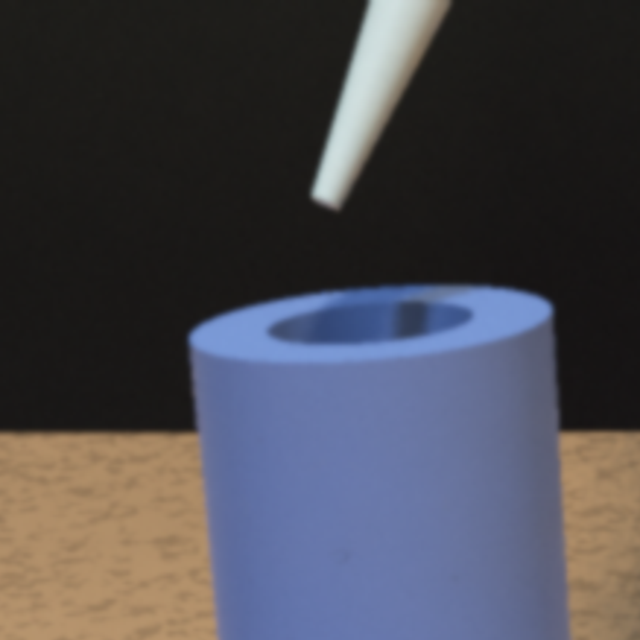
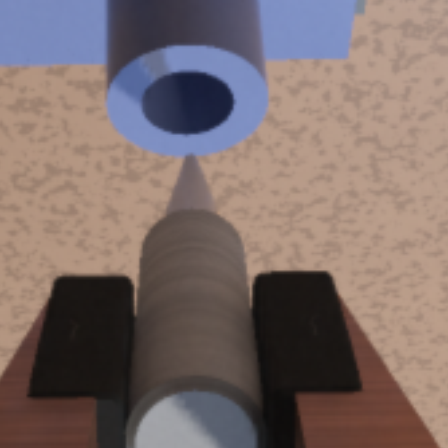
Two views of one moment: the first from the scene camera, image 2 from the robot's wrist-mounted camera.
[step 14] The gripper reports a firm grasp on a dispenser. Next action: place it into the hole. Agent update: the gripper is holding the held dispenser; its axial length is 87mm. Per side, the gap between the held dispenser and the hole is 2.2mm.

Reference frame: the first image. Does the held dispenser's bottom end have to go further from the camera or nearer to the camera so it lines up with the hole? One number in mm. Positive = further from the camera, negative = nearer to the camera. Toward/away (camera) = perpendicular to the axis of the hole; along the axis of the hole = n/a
1.6

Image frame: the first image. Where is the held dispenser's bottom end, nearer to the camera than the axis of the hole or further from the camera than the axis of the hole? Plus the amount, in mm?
nearer, 1.6 mm
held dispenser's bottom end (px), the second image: (190, 159)
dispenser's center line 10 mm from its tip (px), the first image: (381, 67)
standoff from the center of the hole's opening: 8.9 mm
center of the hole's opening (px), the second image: (187, 103)
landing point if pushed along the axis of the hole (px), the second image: (188, 116)

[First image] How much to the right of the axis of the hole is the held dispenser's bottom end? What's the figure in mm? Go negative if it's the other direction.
-2.4
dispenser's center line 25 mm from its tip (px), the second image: (191, 214)
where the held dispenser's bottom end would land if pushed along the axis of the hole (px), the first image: (335, 330)

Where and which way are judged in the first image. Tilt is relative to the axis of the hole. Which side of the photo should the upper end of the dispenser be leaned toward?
The left.

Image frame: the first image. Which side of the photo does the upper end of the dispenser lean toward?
The right.
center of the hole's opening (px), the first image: (370, 322)
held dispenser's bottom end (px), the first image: (325, 202)

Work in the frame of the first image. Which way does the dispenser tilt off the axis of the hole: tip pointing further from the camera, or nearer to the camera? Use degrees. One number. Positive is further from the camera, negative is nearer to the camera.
-19

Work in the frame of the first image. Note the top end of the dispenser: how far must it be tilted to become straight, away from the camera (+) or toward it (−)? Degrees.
-19°
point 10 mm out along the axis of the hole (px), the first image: (359, 179)
